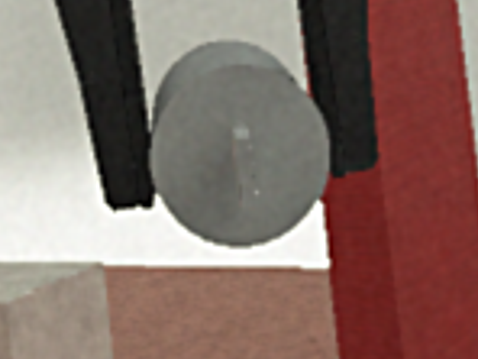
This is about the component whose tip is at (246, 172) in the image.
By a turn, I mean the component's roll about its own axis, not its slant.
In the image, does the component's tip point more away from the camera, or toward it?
toward
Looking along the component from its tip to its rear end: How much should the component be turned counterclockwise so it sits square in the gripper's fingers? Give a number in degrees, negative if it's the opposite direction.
+2.3
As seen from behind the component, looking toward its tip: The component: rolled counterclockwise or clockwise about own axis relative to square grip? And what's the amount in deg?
counterclockwise, 2.3°
